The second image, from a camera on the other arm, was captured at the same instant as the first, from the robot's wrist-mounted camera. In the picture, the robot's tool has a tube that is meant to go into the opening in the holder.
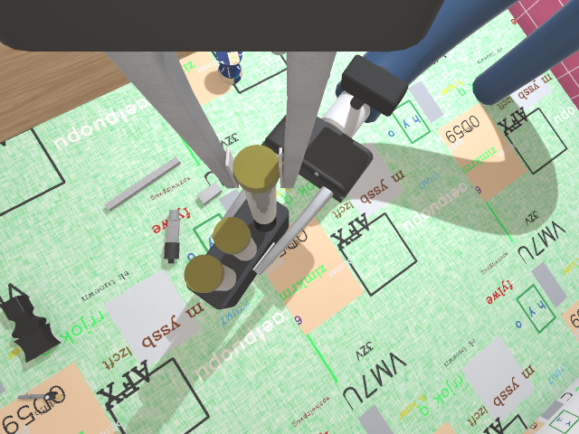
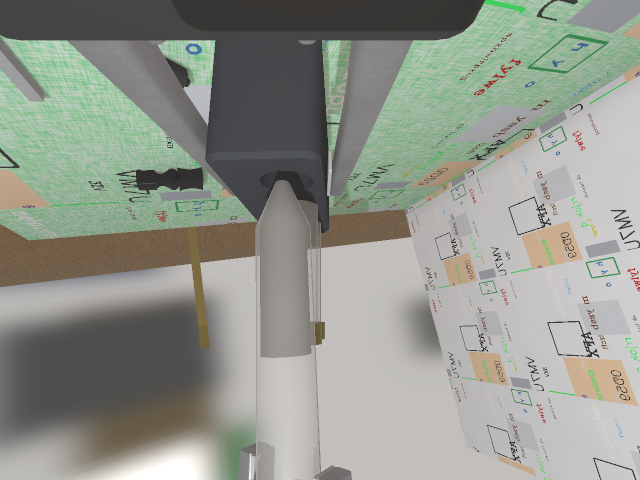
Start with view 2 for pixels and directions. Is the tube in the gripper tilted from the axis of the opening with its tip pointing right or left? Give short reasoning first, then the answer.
Tip at (282, 182)
50 mm back along its center line: (284, 298)
If it were straight, that would be at (279, 298)
The difference has a component of 5.9 px right
At about 2.49 px/mm, that's 5.9 / 2.49 = 2.4 mm
Its back end leans asin(2.4 / 50) = 3° that way, so its tip points left
Answer: Left
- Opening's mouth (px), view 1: (264, 220)
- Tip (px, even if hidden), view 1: (264, 217)
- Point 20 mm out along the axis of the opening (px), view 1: (263, 215)
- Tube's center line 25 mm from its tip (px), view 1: (263, 211)
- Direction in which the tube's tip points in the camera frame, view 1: [-0.04, 0.24, 0.97]
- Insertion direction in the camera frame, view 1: [0.00, 0.26, 0.97]
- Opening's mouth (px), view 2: (287, 182)
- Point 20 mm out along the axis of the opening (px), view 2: (285, 225)
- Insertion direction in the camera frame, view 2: [0.00, -0.97, 0.22]
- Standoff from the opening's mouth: 1.3 mm
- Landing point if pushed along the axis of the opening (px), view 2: (282, 180)
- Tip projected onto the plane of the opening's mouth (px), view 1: (265, 217)
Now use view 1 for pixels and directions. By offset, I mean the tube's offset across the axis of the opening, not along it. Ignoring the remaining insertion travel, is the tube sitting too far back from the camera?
Yes.
